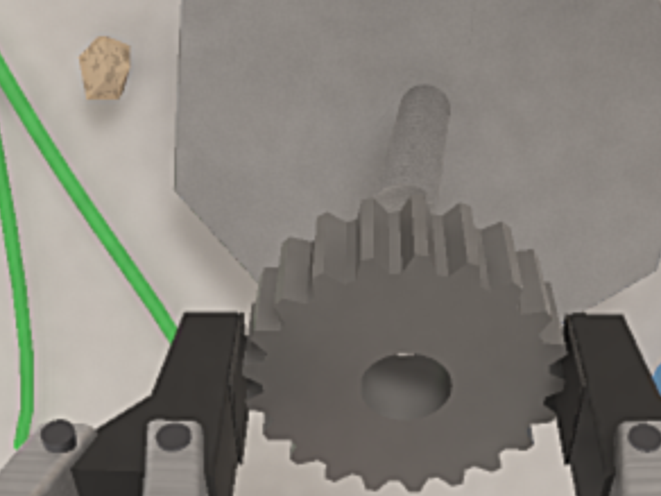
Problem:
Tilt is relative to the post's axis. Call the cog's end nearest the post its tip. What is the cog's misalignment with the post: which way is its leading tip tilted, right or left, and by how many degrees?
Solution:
Left, 8.0 degrees
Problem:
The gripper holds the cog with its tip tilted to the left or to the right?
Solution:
The tip is tilted to the left.
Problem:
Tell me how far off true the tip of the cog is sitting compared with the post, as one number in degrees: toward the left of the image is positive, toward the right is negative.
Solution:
8.0°
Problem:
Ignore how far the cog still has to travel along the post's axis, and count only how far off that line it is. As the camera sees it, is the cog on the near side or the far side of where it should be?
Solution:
the near side
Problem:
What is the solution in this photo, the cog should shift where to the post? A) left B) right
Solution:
A
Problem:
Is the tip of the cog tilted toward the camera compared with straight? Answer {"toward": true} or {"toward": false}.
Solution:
{"toward": true}
